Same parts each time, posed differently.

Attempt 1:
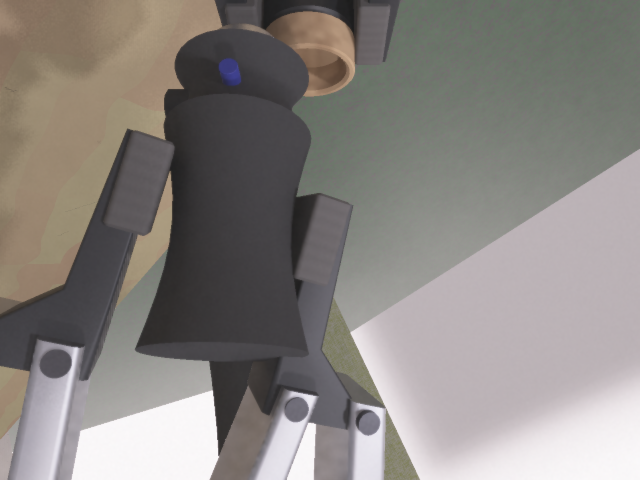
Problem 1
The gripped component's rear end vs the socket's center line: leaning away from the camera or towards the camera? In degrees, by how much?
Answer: towards, 6°
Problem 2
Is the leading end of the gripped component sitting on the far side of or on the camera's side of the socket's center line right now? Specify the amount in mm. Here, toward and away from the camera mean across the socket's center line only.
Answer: camera's side, 10 mm
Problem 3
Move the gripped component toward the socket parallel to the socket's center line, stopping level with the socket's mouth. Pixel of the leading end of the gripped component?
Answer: (245, 45)

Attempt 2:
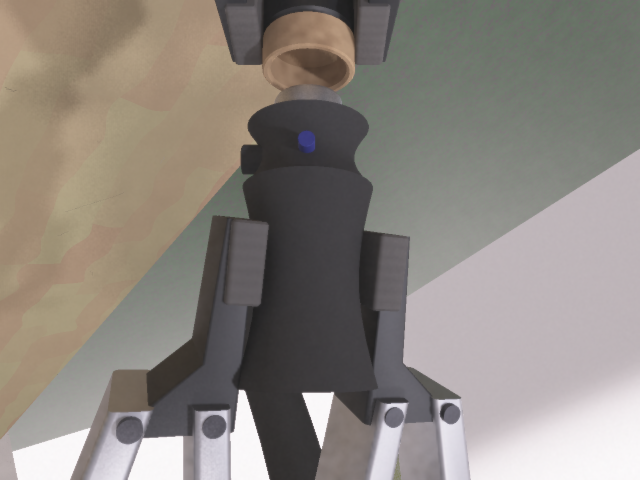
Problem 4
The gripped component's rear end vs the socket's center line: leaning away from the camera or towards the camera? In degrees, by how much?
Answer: 0°
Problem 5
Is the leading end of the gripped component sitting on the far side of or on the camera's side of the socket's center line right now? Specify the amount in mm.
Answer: 0 mm
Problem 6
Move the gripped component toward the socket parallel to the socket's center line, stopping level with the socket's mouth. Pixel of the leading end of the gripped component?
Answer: (308, 73)

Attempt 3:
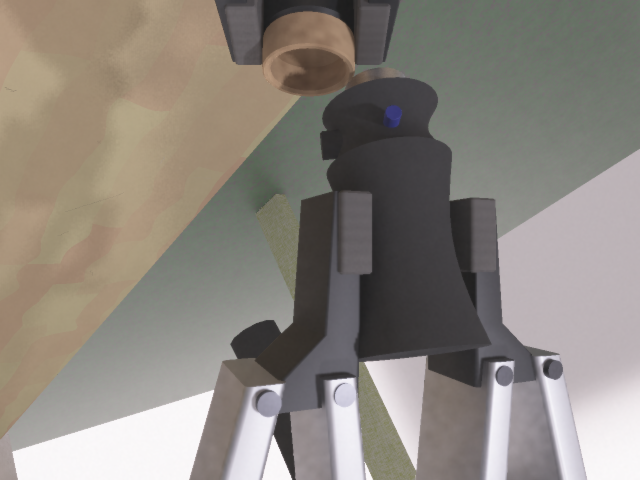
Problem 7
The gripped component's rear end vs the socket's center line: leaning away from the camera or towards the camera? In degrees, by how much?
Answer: towards, 3°
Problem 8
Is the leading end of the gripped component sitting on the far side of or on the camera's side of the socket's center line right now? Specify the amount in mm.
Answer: far side, 5 mm
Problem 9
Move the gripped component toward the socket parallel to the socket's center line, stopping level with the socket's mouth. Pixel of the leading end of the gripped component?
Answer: (375, 82)

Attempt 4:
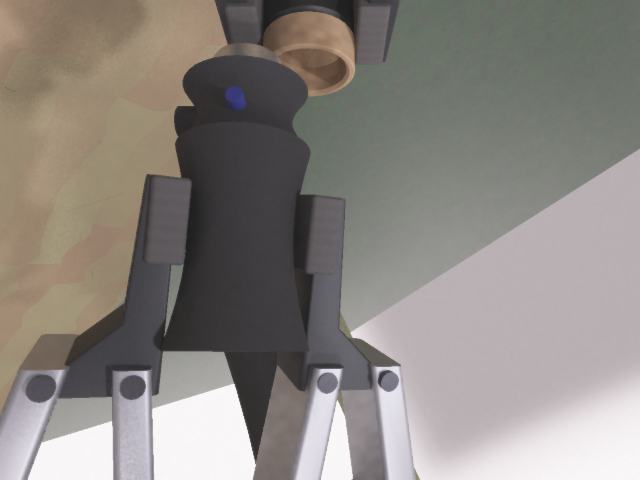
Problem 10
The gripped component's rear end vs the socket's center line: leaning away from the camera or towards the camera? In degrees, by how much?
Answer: 0°
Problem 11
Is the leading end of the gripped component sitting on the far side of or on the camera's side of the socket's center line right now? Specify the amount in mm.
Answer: camera's side, 3 mm
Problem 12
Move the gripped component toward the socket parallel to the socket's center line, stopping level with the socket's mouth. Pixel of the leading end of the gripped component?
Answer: (247, 62)

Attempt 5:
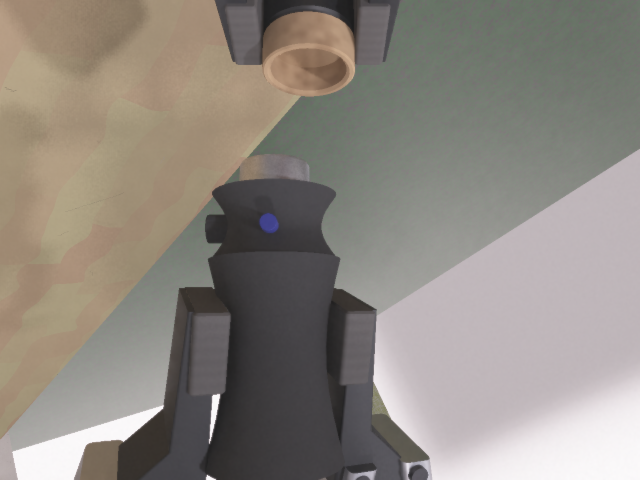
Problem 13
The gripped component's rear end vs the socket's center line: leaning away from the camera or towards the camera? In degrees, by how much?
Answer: away, 4°
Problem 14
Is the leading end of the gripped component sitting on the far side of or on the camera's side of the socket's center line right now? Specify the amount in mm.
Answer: far side, 1 mm
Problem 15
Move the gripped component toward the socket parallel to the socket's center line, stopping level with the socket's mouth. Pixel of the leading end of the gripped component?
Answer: (276, 75)

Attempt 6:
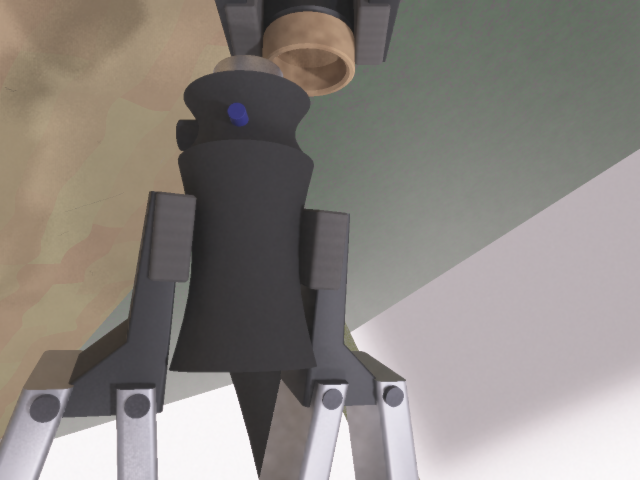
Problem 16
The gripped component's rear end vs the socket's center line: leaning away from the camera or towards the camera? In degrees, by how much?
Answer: away, 2°
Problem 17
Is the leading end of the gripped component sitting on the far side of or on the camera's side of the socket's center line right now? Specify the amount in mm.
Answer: camera's side, 4 mm
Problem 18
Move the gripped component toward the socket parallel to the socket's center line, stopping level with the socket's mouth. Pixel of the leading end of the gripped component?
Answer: (249, 60)

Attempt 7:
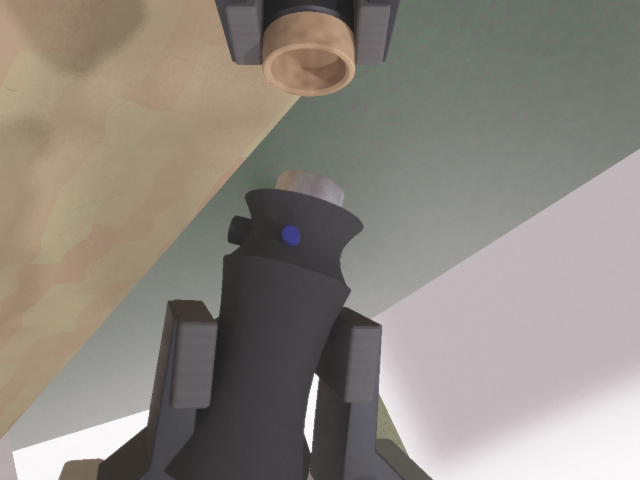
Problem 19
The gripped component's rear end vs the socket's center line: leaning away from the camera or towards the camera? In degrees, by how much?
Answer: towards, 1°
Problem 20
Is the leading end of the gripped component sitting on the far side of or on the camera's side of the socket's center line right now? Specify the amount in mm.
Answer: far side, 4 mm
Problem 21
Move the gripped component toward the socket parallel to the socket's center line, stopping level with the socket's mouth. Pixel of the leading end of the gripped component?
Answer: (312, 81)

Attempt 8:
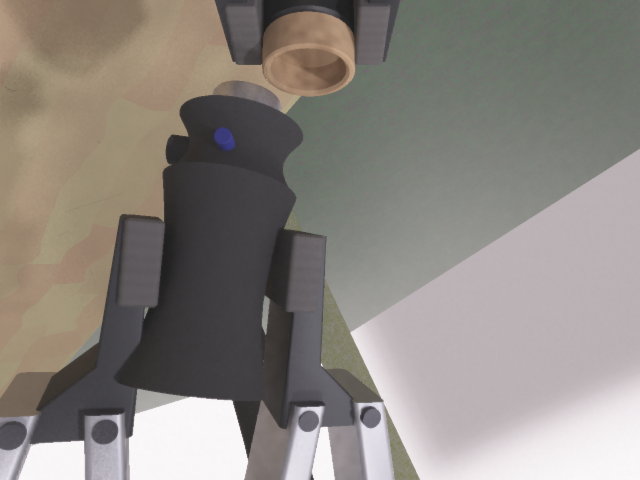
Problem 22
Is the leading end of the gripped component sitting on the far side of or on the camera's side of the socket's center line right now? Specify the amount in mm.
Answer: camera's side, 1 mm
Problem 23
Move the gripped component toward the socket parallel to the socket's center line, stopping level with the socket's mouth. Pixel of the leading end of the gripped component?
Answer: (248, 67)
